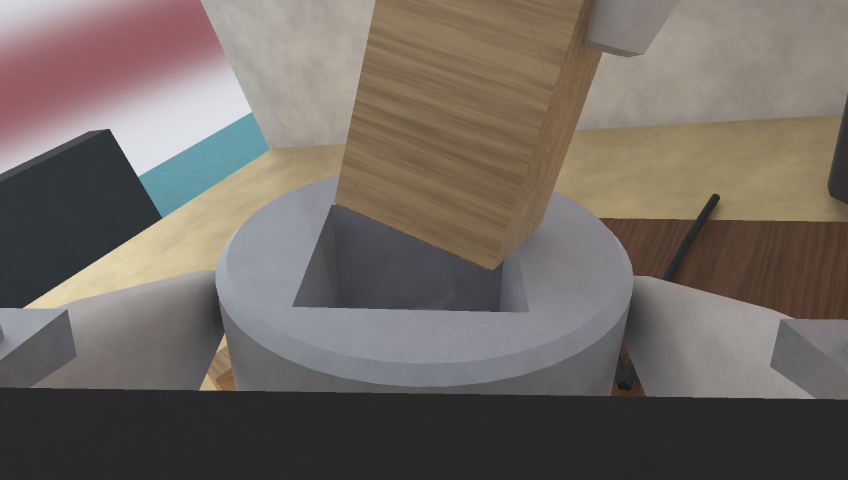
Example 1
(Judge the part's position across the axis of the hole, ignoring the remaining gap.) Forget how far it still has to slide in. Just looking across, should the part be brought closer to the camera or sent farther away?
closer

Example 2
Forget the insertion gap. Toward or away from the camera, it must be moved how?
Toward the camera

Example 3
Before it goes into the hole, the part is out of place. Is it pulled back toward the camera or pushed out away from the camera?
Pushed out

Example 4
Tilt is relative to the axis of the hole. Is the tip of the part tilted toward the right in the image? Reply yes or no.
no

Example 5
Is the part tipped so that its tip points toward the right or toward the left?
Its tip points toward the left.

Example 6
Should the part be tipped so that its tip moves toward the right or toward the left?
Its tip should move toward the right.

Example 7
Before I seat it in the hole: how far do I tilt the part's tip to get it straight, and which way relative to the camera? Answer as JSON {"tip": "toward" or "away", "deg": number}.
{"tip": "away", "deg": 5}

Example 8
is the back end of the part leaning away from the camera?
yes

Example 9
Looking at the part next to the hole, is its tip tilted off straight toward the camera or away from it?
Its tip is tilted off toward the camera.

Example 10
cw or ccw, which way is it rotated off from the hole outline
cw

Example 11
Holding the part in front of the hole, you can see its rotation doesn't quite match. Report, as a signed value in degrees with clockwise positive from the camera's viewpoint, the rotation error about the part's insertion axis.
+25 degrees

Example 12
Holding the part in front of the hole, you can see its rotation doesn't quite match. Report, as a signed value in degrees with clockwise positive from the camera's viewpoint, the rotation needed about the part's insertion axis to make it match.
-25 degrees

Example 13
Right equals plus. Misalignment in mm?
5.3 mm

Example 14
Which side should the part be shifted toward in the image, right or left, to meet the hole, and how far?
Left, 5.3 mm
